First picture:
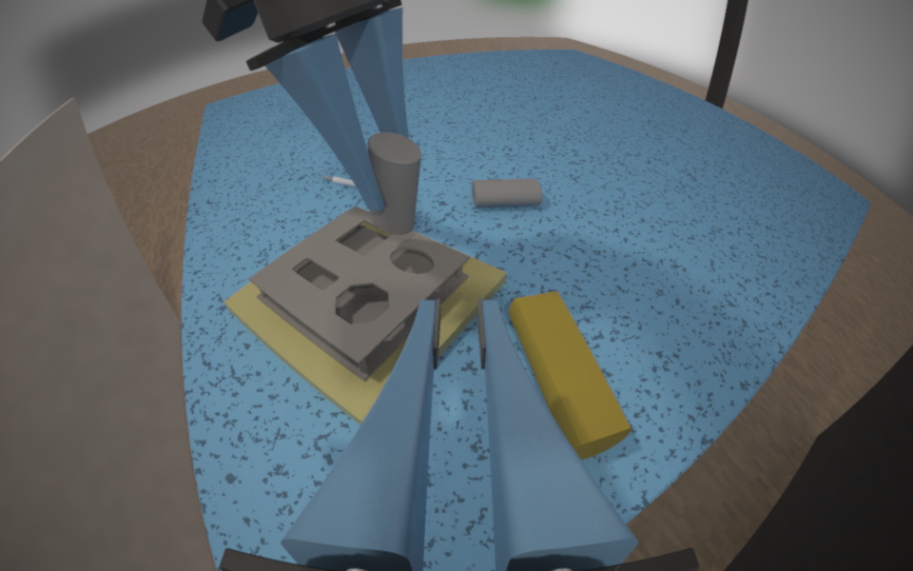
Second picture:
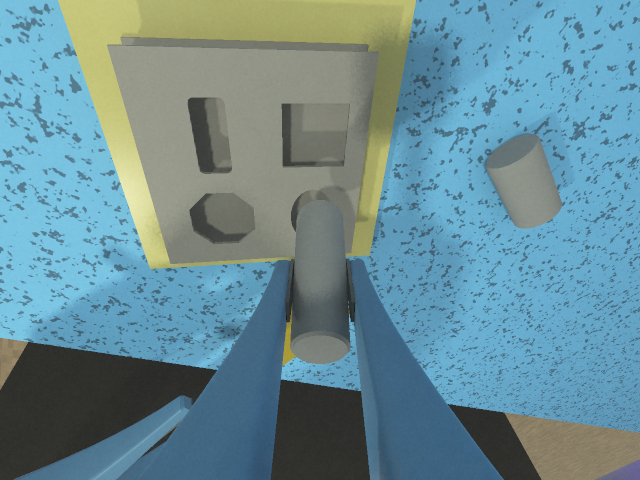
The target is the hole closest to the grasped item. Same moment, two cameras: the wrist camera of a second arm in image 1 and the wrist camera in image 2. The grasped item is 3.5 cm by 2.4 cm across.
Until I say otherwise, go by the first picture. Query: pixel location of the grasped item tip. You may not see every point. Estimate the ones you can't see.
(391, 219)
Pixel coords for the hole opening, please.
(411, 260)
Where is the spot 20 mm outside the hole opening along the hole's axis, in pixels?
(410, 238)
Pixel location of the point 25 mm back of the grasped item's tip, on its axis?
(392, 195)
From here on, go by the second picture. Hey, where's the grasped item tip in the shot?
(320, 221)
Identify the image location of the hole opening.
(311, 215)
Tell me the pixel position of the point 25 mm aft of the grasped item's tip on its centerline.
(320, 262)
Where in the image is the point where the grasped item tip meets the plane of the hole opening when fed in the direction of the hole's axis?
(312, 192)
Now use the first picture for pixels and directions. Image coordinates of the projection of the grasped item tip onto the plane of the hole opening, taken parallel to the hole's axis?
(395, 252)
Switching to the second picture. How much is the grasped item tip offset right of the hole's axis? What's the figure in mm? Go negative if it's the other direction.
+3.8
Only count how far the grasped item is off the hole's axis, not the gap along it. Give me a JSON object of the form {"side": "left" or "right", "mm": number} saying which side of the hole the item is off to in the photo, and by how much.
{"side": "right", "mm": 3.8}
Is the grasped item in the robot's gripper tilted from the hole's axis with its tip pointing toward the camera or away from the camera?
toward
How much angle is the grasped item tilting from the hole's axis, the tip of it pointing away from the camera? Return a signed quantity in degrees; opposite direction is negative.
-13
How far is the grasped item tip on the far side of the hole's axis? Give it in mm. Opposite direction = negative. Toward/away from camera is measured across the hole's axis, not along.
-15.8
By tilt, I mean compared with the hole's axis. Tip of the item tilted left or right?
Right
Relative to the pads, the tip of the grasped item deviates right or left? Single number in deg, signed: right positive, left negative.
0
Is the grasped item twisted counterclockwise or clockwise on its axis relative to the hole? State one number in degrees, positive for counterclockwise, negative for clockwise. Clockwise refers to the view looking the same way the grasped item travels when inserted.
+4
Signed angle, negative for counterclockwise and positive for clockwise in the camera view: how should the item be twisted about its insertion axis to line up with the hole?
4°
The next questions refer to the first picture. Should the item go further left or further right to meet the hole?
right
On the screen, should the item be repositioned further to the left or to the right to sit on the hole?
It should be repositioned further to the right.
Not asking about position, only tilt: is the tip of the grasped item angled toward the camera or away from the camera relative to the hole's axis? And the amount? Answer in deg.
16 degrees away
